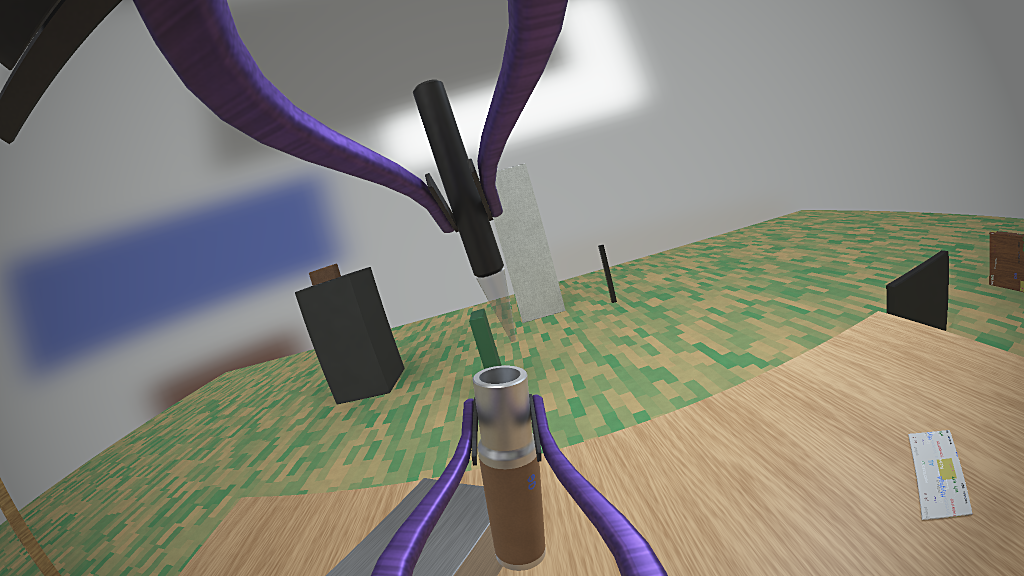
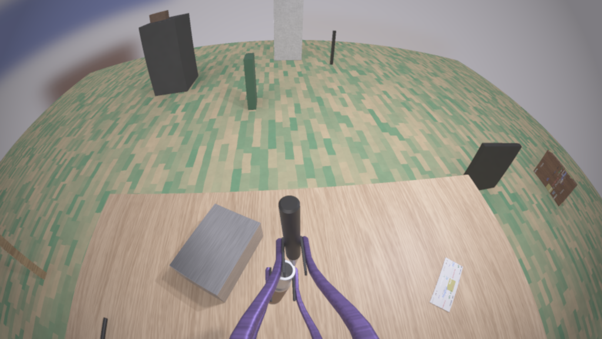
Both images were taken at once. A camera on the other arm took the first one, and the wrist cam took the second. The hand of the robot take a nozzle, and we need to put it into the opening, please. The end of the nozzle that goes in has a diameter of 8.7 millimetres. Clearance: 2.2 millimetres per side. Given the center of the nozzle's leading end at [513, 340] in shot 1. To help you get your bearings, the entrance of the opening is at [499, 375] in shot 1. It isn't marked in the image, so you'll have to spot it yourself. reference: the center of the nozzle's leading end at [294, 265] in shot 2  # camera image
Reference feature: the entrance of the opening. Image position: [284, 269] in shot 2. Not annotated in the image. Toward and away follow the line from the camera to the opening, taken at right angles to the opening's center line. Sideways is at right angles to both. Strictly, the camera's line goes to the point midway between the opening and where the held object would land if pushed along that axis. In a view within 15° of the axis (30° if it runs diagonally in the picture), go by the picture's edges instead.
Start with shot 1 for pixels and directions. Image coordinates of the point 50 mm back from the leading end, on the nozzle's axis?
[458, 179]
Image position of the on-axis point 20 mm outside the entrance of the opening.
[493, 313]
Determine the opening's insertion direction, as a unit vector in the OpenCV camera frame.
[0.09, 0.98, 0.16]
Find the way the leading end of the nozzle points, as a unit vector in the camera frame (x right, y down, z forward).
[0.31, 0.93, 0.20]
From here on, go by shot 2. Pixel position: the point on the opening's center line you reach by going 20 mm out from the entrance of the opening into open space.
[289, 259]
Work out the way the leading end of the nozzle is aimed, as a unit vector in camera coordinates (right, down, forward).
[0.01, 0.69, 0.73]
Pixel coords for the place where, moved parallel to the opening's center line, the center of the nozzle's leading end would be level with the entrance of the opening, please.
[291, 270]
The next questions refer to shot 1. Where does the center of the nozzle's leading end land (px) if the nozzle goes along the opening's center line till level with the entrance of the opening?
[516, 374]
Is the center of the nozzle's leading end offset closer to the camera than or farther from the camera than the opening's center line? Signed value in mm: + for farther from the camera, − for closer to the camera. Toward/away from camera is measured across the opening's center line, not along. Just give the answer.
-1
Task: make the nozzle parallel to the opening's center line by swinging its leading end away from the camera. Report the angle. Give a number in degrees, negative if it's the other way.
-3
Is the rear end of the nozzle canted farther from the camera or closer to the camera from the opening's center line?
Closer
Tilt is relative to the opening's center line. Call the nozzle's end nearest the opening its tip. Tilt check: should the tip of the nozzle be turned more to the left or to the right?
left
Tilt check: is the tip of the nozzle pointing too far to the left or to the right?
right
